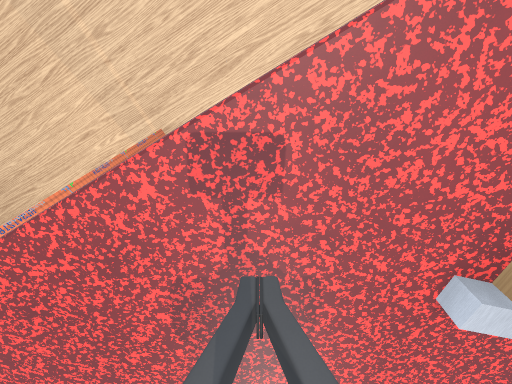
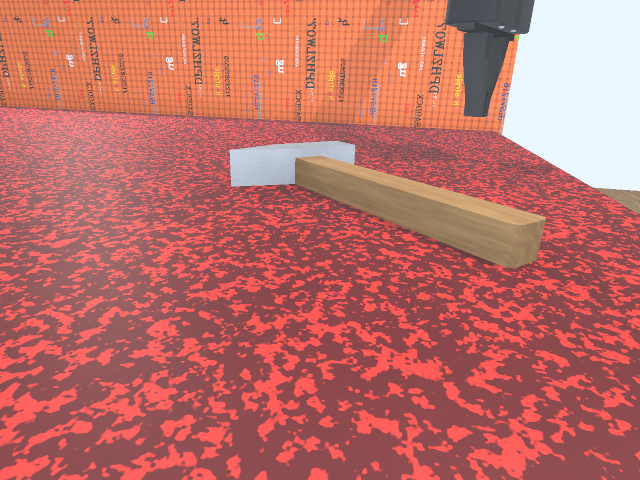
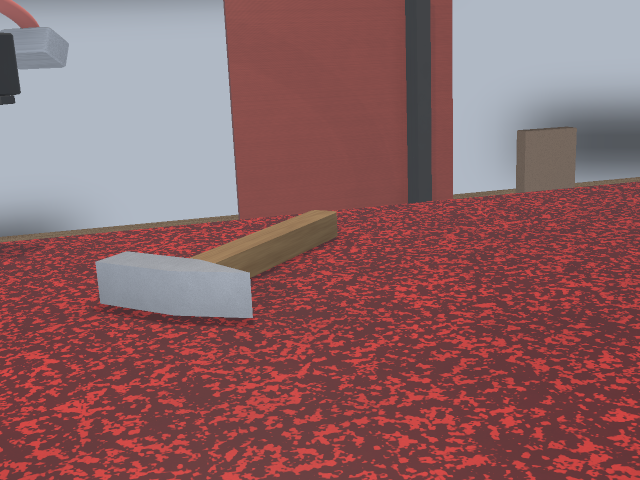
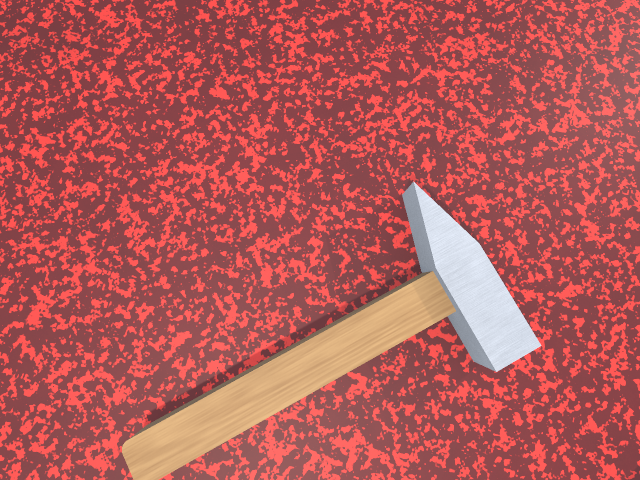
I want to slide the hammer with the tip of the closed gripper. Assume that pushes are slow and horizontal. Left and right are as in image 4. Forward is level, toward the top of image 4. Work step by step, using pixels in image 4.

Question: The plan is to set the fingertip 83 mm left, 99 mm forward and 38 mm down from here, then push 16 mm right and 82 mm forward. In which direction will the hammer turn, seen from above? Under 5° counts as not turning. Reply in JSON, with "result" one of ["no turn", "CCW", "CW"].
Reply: Center of mass: (446, 294)
Path: (480, 442) to (498, 290)
Looking along the push, its line passes 30 mm right of the center of mass.
Pushing on the right turns it counterclockwise.
Answer: {"result": "CCW"}
